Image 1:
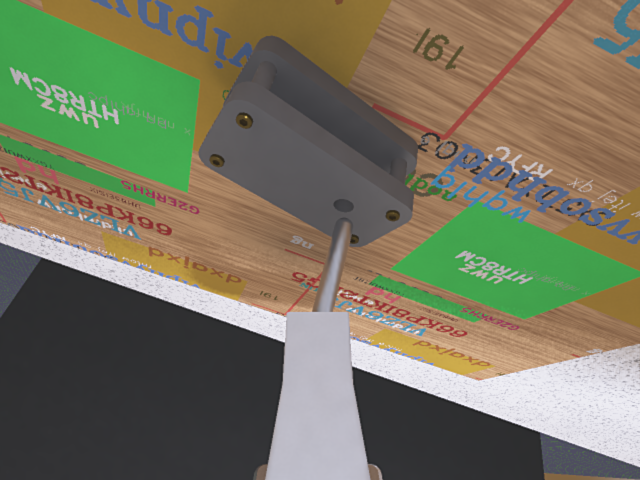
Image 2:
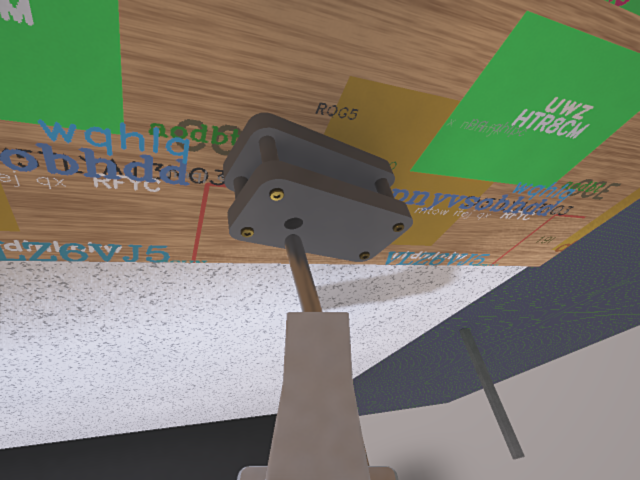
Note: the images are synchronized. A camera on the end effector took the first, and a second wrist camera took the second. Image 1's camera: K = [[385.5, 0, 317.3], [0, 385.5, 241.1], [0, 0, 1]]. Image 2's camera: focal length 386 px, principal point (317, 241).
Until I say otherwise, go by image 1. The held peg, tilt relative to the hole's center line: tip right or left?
Right
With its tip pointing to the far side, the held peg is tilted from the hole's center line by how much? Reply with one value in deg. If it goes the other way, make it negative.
-6.7
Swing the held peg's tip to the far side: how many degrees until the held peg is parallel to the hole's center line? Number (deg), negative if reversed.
6.7
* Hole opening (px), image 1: (343, 205)
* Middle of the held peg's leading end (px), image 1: (345, 219)
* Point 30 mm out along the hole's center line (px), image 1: (324, 297)
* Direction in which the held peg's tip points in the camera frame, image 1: [0.25, -0.87, 0.43]
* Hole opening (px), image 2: (293, 223)
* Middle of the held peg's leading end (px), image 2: (291, 236)
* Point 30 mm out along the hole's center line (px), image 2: (311, 311)
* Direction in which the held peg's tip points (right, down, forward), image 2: [-0.25, -0.74, 0.62]
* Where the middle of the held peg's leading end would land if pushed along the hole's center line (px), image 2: (289, 224)
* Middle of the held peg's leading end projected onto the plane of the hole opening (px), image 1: (348, 206)
